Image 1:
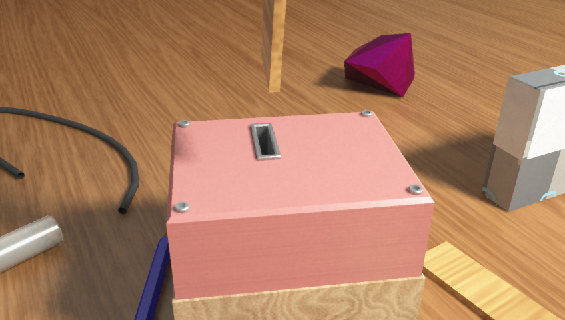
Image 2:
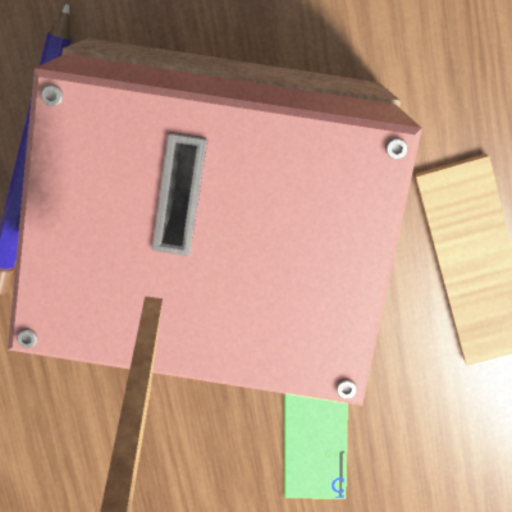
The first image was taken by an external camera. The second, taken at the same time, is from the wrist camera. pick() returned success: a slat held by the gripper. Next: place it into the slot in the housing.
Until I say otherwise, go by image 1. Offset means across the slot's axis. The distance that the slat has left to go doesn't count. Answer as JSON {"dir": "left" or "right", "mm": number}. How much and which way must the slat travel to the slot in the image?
{"dir": "left", "mm": 2.2}

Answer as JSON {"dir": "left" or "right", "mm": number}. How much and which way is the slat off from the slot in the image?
{"dir": "right", "mm": 2.2}

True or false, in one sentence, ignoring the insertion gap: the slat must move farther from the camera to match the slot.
True, it must move farther from the camera.

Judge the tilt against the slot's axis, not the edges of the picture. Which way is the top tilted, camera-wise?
Toward the camera.

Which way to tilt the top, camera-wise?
Away from the camera.

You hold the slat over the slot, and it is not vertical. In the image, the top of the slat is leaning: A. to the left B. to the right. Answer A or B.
B

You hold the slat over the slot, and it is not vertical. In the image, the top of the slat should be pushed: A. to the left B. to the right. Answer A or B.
A

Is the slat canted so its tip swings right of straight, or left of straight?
Left
